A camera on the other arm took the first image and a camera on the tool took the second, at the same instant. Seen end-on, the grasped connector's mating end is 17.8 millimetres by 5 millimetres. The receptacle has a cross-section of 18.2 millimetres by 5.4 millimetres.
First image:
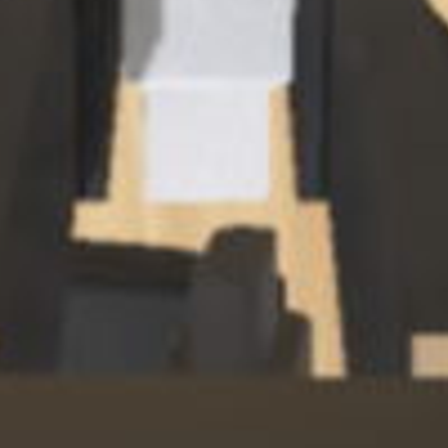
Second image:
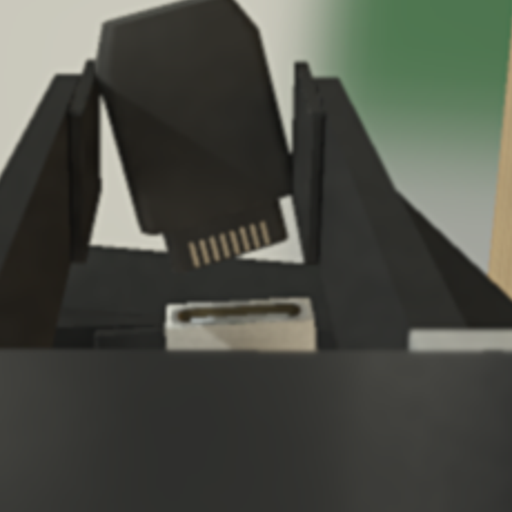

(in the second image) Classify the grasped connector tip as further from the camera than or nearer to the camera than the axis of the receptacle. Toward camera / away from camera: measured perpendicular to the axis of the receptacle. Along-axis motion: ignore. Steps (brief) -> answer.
The second image: tip at [230, 253], receptacle at [239, 312]
The first image: tip at [235, 251], receptacle at [200, 142]
Let g be the gap along the axis, d the offset away from the second image's camera, and s the offset to the right in the second image
s ≈ -0.8 mm
In the second image it looks 8.7 mm out along the axis: 0.92 g + 0.39 d = 8.7
In the first image it looks 2.6 mm across the axis (right is positive): 1.0 d - 0.05 s = 2.6
Solving: g = 8.4 mm, d = 2.6 mm
Answer: Further
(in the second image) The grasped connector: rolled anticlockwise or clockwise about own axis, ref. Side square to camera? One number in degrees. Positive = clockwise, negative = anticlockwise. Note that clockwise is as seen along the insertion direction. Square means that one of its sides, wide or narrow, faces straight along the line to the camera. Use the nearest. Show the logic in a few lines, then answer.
Across its tip, its midline runs from [172, 270] to [288, 235]
Square to the camera, that would run from [172, 269] to [289, 237]
So it's rolled about 5° anticlockwise
Answer: -5
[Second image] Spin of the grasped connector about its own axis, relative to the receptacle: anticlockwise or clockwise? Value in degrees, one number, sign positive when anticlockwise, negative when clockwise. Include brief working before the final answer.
Across its tip, its midline runs from [172, 270] to [288, 235]
Matched to the receptacle, that would run from [171, 267] to [289, 238]
So it's rolled about 9° anticlockwise
Answer: +9
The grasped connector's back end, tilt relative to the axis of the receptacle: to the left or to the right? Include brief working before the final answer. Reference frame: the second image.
Tip at [230, 253]
30 mm back along its center line: [178, 58]
If it were straight, that would be at [220, 52]
The difference has a component of 41.8 px to the left
At about 7.06 px/mm, that's 41.8 / 7.06 = 5.9 mm
Its back end leans asin(5.9 / 30) = 11° that way, so its tip points to the right
Answer: Left
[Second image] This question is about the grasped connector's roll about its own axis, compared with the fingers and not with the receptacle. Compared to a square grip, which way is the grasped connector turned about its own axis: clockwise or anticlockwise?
Anticlockwise
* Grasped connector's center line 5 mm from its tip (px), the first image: [236, 318]
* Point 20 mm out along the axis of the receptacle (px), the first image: [199, 390]
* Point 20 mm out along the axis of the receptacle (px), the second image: [232, 181]
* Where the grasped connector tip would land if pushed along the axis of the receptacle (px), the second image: [233, 306]
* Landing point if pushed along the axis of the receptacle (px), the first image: [236, 145]
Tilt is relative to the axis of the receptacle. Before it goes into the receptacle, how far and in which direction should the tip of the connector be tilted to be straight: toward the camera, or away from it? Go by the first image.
11° toward the camera
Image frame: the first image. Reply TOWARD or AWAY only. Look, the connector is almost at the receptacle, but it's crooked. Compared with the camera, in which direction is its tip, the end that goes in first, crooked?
AWAY
